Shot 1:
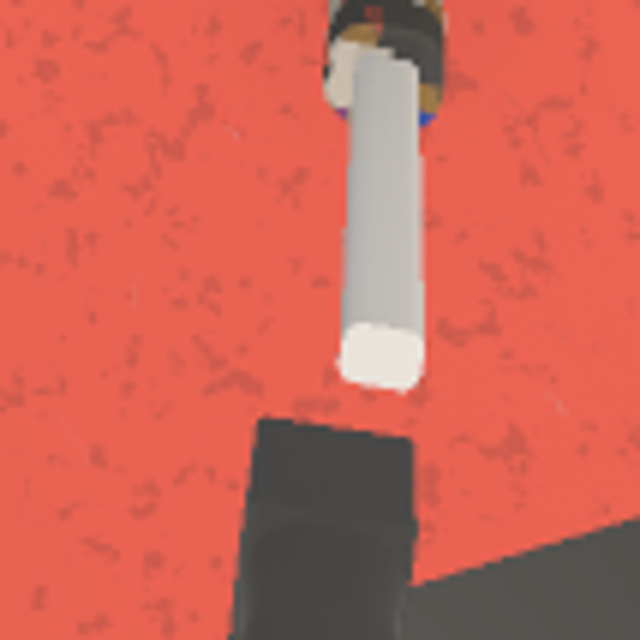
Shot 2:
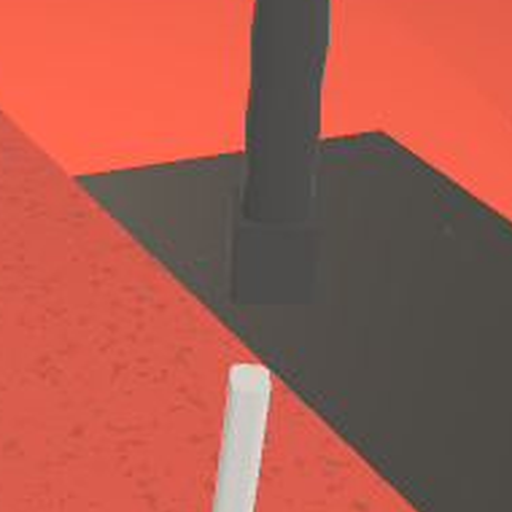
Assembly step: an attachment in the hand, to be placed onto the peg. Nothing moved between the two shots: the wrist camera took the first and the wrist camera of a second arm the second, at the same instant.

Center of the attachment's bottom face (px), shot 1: (327, 493)
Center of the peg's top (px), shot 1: (381, 357)
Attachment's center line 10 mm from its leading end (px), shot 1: (322, 592)
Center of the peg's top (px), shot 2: (250, 378)
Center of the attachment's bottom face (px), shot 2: (269, 280)
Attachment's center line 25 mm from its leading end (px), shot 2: (286, 75)
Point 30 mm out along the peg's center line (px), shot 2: (280, 155)
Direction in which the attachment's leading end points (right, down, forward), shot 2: [0.01, 0.79, 0.61]
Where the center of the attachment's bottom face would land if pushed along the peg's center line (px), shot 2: (254, 394)
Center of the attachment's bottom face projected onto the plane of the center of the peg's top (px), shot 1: (334, 352)

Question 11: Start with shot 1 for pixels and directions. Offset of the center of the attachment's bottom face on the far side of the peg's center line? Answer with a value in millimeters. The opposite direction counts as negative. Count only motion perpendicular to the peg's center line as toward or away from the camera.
0

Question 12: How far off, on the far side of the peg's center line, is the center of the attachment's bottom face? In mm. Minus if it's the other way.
0

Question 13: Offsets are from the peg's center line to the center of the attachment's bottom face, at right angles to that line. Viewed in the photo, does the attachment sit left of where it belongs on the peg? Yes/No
Yes

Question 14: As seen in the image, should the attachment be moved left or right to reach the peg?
Right

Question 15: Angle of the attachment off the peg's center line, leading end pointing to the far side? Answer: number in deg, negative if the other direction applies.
3

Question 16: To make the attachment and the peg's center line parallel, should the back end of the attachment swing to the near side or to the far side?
Far side

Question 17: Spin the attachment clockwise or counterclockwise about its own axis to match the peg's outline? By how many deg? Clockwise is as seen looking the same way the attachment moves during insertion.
Clockwise, 1°

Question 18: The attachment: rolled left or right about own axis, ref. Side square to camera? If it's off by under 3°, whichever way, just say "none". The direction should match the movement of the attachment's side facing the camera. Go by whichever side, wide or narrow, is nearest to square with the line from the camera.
Right

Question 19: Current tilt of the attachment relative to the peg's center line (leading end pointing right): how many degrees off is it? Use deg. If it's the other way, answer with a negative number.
0

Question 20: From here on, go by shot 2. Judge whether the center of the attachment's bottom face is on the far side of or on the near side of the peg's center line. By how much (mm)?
Near side, 4 mm
